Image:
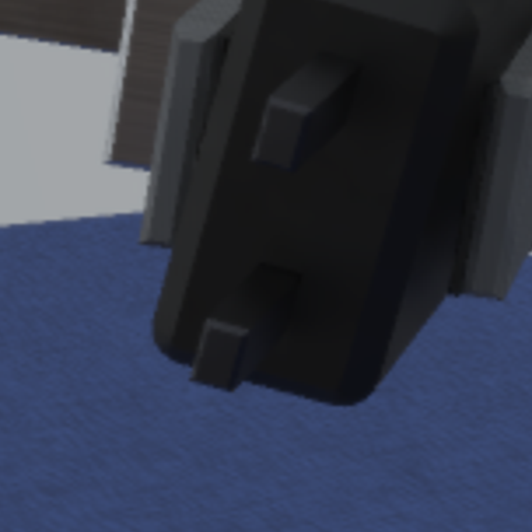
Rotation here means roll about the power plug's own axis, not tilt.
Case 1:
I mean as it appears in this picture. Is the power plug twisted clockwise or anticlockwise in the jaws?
Clockwise
